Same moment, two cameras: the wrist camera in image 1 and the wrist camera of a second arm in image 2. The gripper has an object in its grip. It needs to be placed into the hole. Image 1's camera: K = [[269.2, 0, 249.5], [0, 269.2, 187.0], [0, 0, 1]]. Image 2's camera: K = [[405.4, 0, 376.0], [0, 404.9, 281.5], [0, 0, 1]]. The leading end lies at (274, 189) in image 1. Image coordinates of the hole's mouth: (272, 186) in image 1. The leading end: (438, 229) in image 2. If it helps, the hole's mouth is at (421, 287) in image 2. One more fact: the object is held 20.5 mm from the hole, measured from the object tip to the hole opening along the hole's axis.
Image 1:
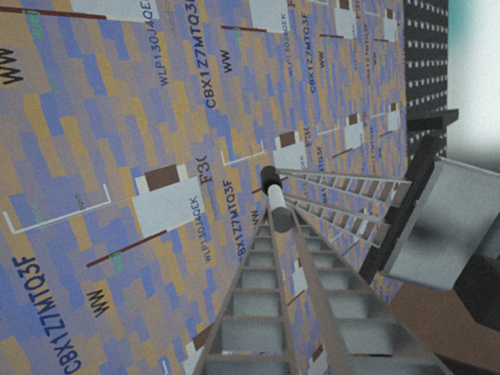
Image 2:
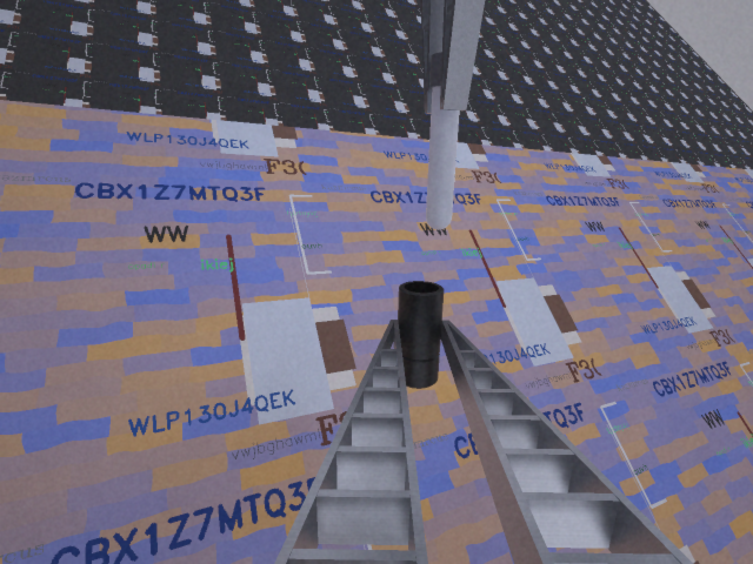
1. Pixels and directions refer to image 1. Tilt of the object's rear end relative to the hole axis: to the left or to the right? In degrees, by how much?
0°
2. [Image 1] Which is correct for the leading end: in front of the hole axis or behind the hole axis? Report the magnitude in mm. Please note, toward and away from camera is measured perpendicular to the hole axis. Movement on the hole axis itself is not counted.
5.0 mm in front
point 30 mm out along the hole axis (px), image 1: (275, 201)
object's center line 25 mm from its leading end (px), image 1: (277, 202)
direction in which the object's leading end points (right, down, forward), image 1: [0.01, -0.31, 0.95]
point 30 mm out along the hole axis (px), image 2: (425, 201)
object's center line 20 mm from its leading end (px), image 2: (441, 168)
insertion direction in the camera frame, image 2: [-0.01, 0.95, 0.30]
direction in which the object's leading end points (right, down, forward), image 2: [-0.01, 0.95, 0.30]
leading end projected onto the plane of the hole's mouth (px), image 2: (434, 286)
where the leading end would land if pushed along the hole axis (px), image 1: (272, 180)
